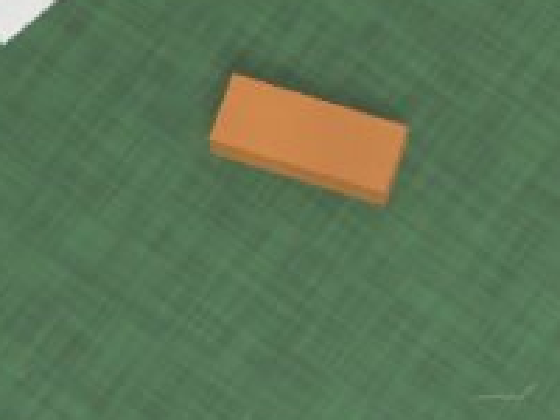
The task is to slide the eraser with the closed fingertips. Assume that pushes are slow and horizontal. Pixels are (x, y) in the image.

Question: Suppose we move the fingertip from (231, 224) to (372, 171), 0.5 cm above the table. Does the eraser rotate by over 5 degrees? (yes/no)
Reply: yes
